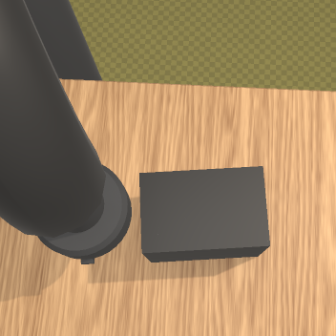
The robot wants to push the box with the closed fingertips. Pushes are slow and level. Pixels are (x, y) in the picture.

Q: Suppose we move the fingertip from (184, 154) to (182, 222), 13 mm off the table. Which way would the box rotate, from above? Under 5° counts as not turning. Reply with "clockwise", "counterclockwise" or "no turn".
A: counterclockwise
